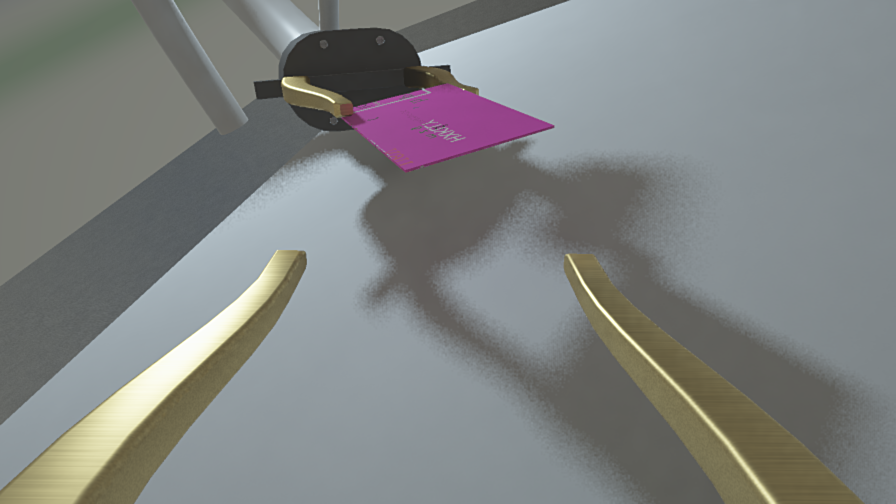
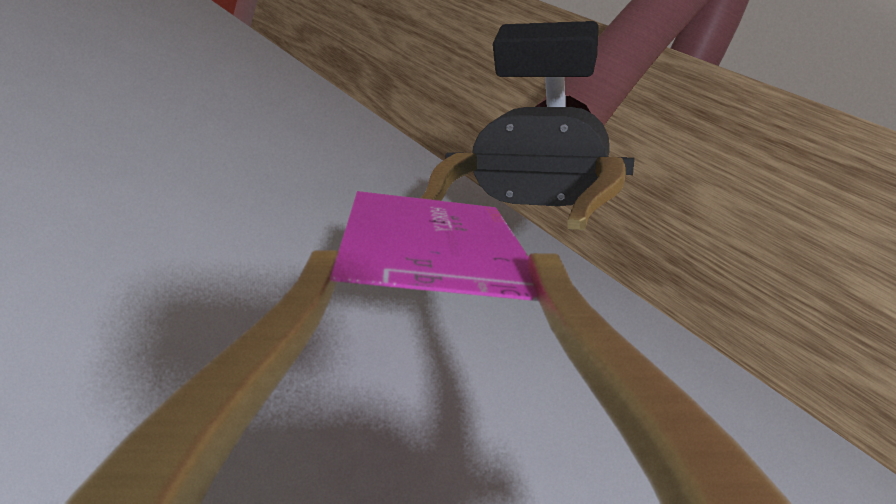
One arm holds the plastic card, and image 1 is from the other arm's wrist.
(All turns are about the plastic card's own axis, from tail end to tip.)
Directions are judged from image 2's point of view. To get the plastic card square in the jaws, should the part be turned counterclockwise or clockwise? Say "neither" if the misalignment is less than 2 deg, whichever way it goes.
Counterclockwise
